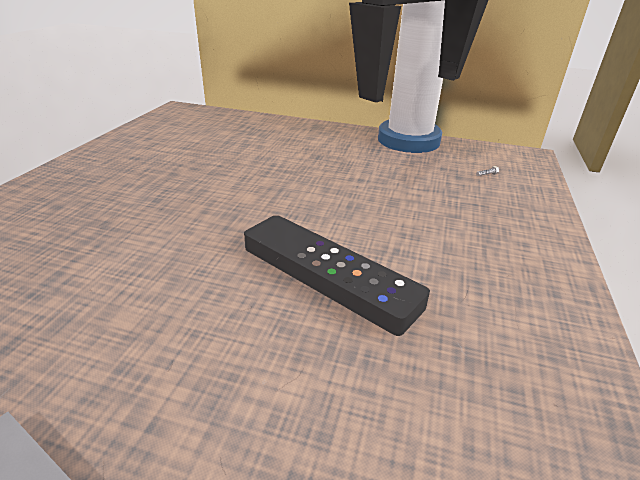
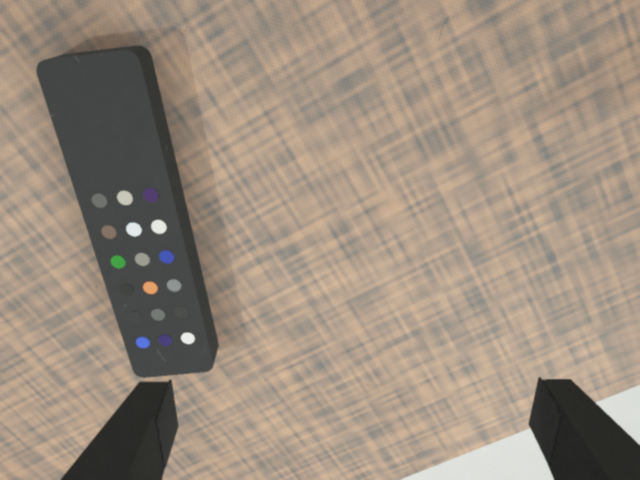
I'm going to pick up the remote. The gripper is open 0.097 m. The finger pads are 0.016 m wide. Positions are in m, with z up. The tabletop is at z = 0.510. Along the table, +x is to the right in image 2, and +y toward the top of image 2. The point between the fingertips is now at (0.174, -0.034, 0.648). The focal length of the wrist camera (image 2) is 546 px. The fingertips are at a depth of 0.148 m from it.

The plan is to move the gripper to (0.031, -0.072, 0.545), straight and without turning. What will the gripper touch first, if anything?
Nothing
